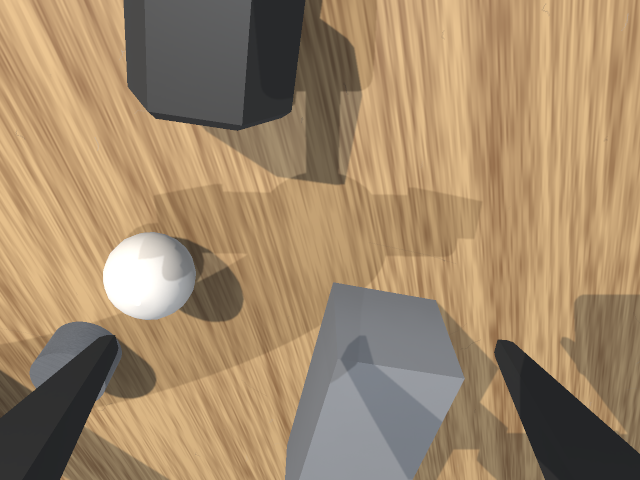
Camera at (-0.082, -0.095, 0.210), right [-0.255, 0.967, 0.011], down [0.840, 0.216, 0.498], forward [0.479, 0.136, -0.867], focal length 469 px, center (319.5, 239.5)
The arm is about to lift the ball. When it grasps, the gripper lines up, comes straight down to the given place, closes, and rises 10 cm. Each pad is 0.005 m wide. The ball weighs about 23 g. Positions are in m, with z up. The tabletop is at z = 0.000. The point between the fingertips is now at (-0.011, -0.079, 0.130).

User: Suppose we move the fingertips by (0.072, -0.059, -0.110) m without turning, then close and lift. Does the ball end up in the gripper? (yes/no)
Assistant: yes
